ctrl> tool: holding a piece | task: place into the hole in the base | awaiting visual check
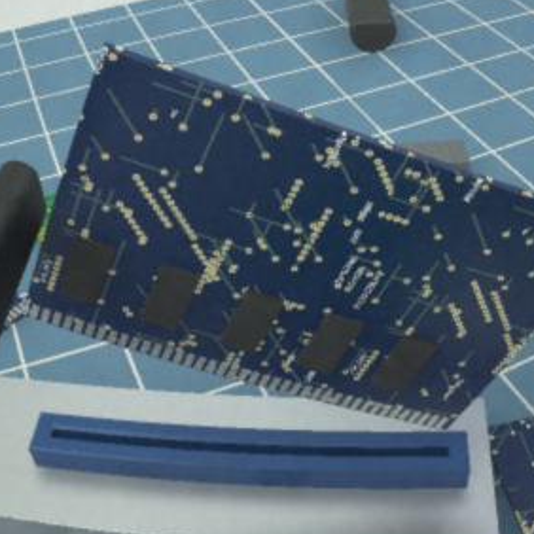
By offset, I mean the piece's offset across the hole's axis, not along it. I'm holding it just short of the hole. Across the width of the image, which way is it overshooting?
To the right.
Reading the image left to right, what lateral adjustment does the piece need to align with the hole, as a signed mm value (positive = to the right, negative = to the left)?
-1.8 mm
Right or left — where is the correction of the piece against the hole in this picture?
Left
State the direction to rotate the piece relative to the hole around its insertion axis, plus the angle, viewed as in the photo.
clockwise, 3°
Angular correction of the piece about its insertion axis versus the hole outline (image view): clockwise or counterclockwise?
clockwise
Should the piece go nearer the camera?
No
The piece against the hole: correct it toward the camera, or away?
away
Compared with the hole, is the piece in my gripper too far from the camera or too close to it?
It's too close to the camera.
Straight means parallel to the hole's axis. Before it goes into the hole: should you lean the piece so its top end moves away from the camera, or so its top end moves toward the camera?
away
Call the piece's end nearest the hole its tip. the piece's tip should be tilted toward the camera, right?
yes
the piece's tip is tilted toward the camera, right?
no
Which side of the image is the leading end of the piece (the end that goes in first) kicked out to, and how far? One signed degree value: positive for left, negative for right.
24°
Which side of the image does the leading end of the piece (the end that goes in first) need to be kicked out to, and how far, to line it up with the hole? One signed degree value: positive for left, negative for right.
-24°
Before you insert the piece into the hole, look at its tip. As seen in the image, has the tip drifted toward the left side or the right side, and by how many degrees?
The left side, 24 degrees
